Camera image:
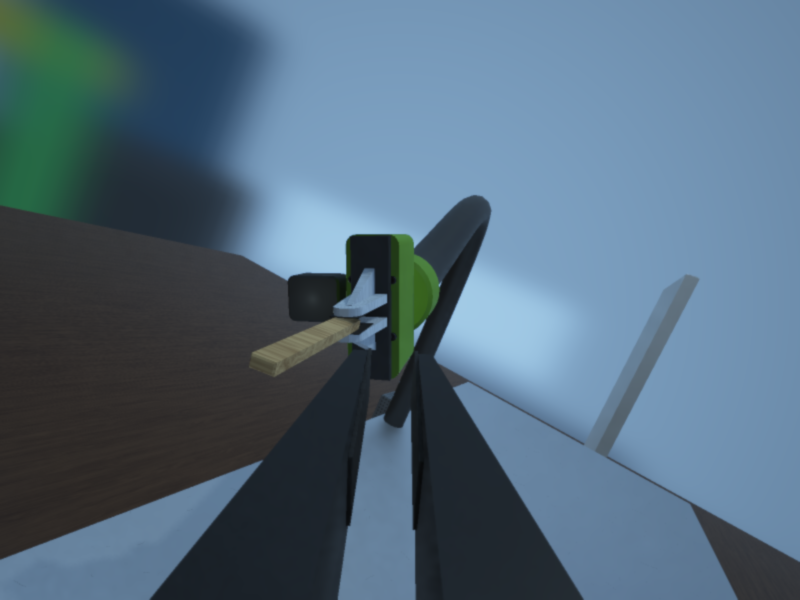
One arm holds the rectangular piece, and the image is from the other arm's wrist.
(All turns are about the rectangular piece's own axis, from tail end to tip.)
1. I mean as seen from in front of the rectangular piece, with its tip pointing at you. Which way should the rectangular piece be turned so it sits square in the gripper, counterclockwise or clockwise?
counterclockwise

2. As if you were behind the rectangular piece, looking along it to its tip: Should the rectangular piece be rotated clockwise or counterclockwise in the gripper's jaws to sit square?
clockwise

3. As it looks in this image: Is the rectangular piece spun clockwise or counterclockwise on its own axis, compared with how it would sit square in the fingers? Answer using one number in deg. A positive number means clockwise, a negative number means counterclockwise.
16.0

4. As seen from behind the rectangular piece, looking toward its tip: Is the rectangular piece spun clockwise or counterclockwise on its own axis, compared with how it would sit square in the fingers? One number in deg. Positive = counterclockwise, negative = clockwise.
16.0
